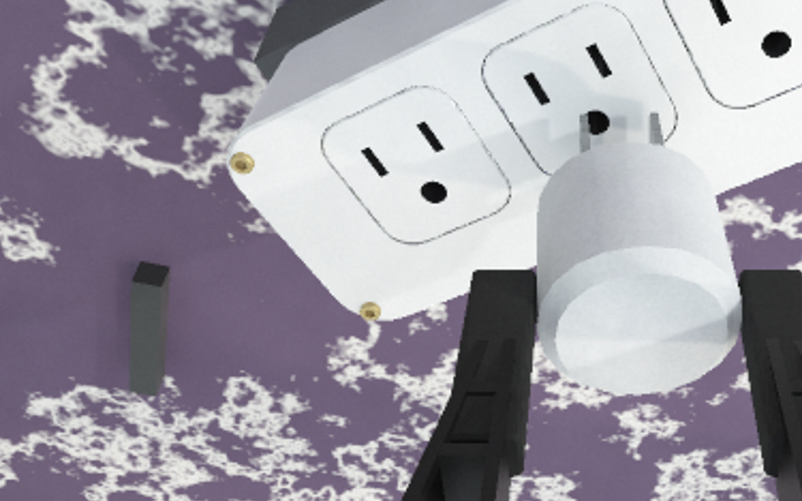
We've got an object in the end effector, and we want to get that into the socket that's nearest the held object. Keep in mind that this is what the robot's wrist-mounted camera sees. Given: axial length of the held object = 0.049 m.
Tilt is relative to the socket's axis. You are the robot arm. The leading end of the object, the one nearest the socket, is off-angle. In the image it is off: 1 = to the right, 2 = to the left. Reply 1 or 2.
2
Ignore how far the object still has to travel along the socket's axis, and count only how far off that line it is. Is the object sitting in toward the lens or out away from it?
out
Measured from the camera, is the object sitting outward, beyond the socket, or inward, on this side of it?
Outward
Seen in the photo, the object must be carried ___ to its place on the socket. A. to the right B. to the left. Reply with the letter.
B
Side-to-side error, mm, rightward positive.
7 mm
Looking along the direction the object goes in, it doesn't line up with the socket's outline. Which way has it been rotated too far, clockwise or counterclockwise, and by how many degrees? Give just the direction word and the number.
clockwise 26.8
